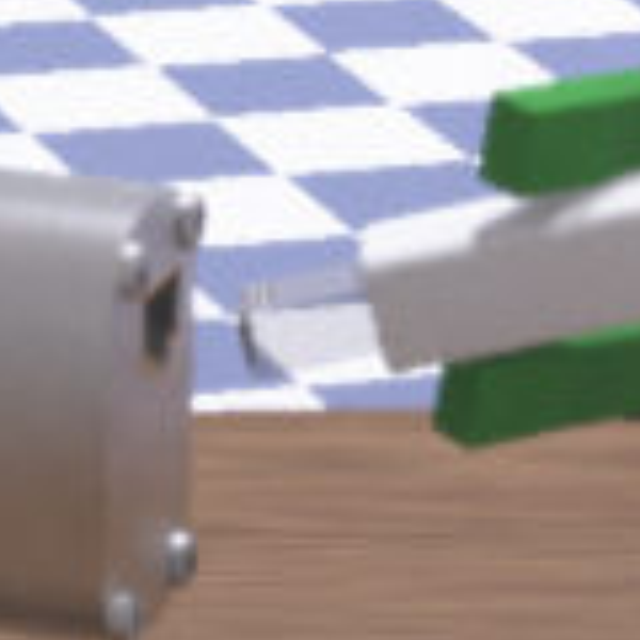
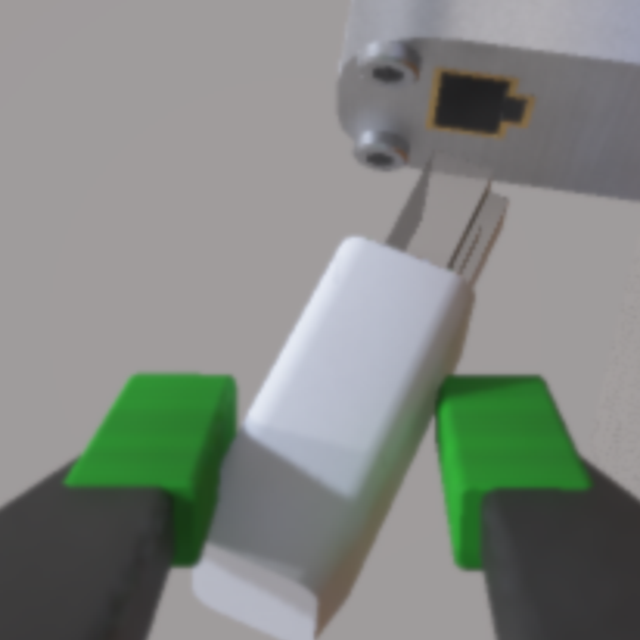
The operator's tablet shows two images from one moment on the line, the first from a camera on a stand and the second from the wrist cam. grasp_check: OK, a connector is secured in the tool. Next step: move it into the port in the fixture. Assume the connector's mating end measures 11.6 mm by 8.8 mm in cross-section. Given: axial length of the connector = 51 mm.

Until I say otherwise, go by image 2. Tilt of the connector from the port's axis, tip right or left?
right
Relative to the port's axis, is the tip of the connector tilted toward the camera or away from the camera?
away
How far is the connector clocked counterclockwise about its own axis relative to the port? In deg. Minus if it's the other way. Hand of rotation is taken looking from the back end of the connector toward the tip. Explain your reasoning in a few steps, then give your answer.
Across its tip, its midline runs from (419, 179) to (496, 208)
Matched to the port, that would run from (419, 178) to (496, 209)
So it's rolled about 1° counterclockwise
=> 1
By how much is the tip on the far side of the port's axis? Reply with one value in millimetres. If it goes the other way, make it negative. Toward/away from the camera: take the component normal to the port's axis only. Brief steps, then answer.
Image 2: tip at (458, 193), port at (470, 104)
Image 1: tip at (245, 329), port at (160, 316)
Let g be the gap along the axis, d the offset away from image 2's camera, and s the offset to the right in image 2
s ≈ 0.0 mm
In image 2 it looks 9.5 mm out along the axis: 0.88 g + 0.48 d = 9.5
In image 1 it looks 9.6 mm out along the axis: 0.96 g - 0.27 d + 0.11 s = 9.6
Solving: g = 10.3 mm, d = 1.0 mm
=> 1.0
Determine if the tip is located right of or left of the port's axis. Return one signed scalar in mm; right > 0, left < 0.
0.0
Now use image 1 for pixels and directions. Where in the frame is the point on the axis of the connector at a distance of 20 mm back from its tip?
(419, 291)
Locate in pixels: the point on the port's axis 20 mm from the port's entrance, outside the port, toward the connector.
(330, 337)
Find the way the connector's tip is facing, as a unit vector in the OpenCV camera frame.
[-0.97, 0.21, 0.11]
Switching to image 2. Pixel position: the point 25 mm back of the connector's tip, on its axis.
(366, 374)
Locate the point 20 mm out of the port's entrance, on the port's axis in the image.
(447, 275)
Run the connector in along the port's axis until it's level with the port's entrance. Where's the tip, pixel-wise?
(469, 107)
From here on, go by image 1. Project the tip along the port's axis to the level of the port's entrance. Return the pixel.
(157, 318)
